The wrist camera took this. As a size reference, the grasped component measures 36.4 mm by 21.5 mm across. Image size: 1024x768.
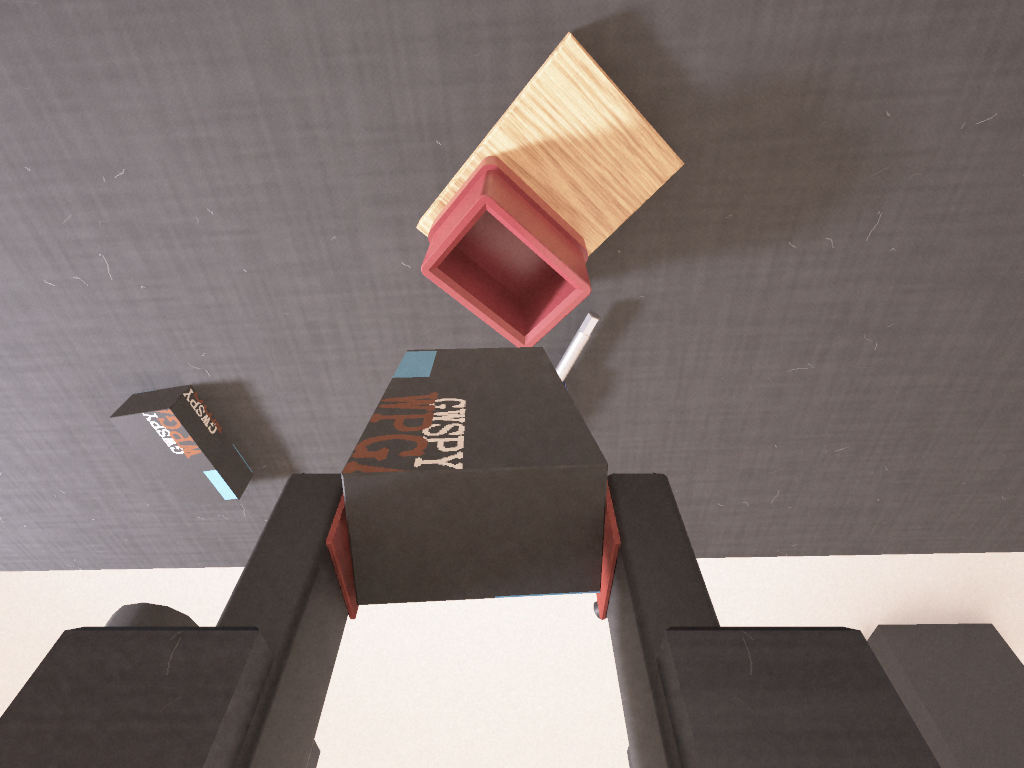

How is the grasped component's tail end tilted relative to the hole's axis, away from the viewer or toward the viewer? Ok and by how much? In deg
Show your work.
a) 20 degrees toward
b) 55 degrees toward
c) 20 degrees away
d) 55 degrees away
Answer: Tip at (476, 385)
50 mm back along its center line: (477, 467)
If it were straight, that would be at (458, 536)
The difference has a component of 58.1 px toward the viewer
At about 3.47 px/mm, that's 58.1 / 3.47 = 16.7 mm
Its tail end leans asin(16.7 / 50) = 20° that way, so its tip points away from the viewer
So: a

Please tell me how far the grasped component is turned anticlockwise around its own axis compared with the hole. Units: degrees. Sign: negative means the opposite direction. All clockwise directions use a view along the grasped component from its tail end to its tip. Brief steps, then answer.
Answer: Across its tip, its midline runs from (410, 387) to (542, 384)
Matched to the hole, that would run from (424, 344) to (525, 425)
So it's rolled about 42° anticlockwise
So: 42

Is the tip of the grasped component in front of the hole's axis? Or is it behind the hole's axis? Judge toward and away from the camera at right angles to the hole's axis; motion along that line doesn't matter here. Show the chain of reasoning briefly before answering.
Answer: Tip at (476, 385), hole at (507, 280)
Gap along the axis ≈ 54.0 mm
Pushed straight in, it lands at (487, 296)
Its miss has a component of 18.0 px away from the viewer
Scale that way ≈ 2.55 px/mm
Offset = 18.0 / 2.55 = 7.1 mm
So: Behind

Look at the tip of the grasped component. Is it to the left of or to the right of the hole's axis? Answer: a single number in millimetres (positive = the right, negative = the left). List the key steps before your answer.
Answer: Tip at (476, 385), hole at (507, 280)
Gap along the axis ≈ 54.0 mm
Pushed straight in, it lands at (487, 296)
Its miss has a component of 18.5 px to the left
Scale that way ≈ 2.8 px/mm
Offset = 18.5 / 2.8 = 6.6 mm
So: -6.6

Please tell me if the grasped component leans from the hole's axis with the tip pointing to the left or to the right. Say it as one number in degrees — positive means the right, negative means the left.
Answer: -3
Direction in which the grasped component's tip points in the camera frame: [-0.06, -0.30, 0.95]
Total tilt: 20 degrees
